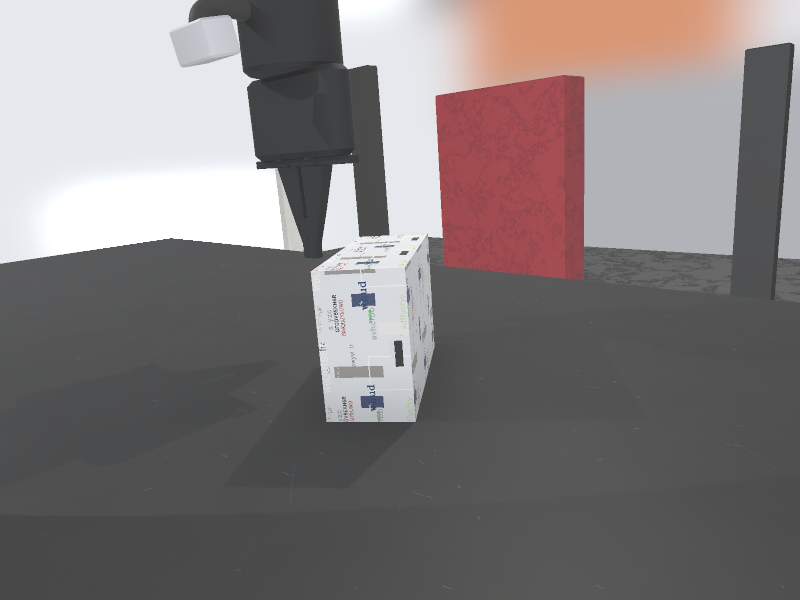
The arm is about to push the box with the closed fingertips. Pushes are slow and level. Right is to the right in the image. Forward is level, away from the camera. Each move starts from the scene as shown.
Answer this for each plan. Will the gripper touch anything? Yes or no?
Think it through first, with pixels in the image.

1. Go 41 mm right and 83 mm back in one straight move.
Path of the gripper's tip: [313, 257] to [359, 274]
Height above the table: 74 mm to 74 mm
After 51 mm, a finger hits the box at [348, 244].
Answer: Yes

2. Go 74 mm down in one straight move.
Path of the gripper's tip: [313, 257] to [323, 347]
Height above the table: 74 mm to 0 mm
After 56 mm, the body of the gripper hits the box at [356, 243].
Answer: Yes

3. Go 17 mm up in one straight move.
Path of the gripper's tip: [313, 257] to [311, 235]
Height above the table: 74 mm to 91 mm
Nothing is in the way.
Answer: No

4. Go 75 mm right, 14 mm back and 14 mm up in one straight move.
Path of the gripper's tip: [313, 257] to [408, 235]
Height above the table: 74 mm to 88 mm
After 31 mm, a finger hits the box at [360, 236].
Answer: Yes
